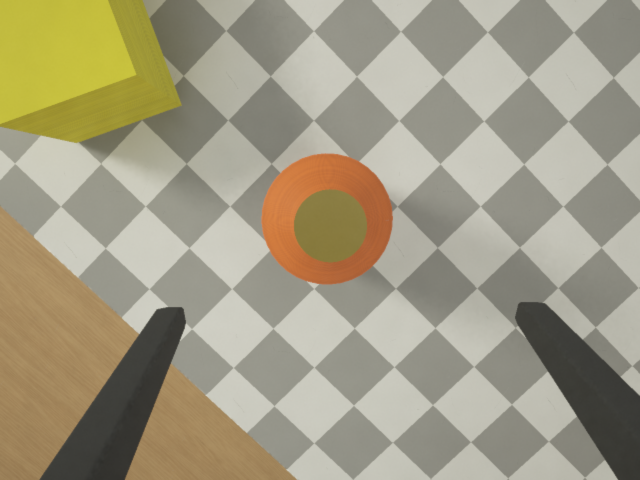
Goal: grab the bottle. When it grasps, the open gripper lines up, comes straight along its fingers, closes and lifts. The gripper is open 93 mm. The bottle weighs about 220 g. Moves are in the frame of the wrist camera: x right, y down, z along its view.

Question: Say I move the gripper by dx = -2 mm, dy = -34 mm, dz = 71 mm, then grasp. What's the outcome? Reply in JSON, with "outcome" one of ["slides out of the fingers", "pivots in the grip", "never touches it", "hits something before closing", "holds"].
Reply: {"outcome": "holds"}
